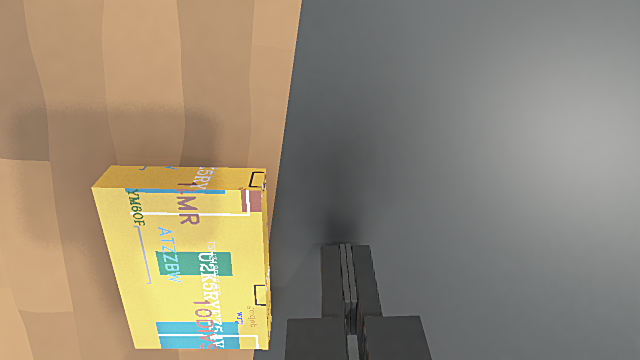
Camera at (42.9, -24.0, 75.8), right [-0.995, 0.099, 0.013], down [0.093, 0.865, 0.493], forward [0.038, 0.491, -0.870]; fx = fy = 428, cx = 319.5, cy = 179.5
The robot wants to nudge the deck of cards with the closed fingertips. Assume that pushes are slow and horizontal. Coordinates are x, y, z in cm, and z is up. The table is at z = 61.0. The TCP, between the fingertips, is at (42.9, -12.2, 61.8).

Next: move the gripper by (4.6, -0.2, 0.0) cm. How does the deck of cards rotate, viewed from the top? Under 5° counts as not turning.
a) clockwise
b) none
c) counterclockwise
b

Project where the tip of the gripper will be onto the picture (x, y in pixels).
(235, 265)

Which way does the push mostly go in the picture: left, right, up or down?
left
